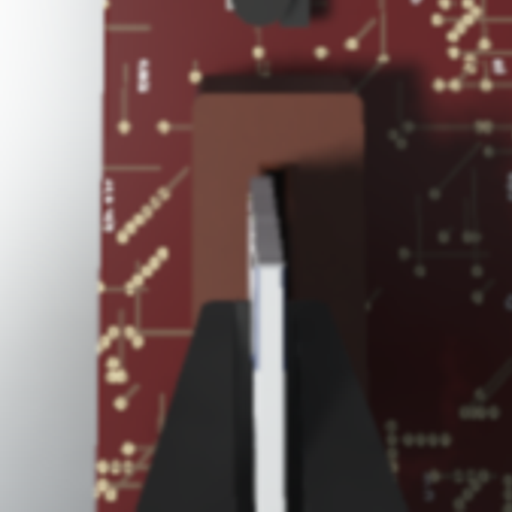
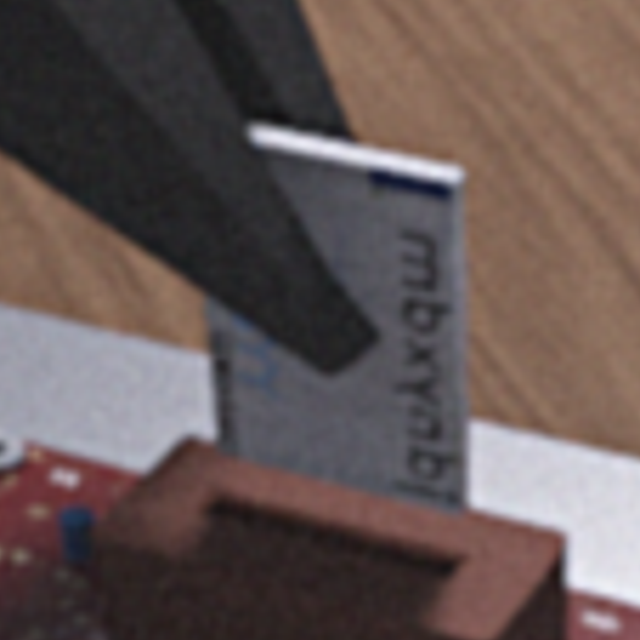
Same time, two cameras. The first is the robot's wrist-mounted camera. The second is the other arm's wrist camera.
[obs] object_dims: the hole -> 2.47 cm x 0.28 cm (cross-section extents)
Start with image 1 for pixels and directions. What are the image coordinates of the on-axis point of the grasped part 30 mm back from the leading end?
[269, 427]

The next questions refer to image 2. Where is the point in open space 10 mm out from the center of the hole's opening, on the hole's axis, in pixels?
[323, 436]

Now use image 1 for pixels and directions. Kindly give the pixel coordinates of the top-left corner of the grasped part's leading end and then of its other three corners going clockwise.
[249, 177], [270, 177], [271, 440], [250, 440]

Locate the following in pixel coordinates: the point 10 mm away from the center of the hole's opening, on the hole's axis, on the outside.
[283, 330]

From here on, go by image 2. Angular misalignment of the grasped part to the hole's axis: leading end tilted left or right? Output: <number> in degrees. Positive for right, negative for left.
0

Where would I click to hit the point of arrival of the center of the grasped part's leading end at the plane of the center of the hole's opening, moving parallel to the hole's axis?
[344, 522]

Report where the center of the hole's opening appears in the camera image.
[329, 532]

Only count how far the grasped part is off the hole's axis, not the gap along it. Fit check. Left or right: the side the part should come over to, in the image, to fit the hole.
Left

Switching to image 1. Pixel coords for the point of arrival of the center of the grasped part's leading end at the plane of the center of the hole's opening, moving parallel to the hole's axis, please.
[259, 293]

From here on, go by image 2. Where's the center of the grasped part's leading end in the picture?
[341, 480]

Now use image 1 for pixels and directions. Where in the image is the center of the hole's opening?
[279, 298]

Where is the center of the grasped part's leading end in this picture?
[260, 306]

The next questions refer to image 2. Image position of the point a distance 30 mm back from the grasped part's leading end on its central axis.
[325, 169]

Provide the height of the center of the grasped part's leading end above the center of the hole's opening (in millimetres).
4.4 mm

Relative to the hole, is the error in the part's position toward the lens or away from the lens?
Away from the lens
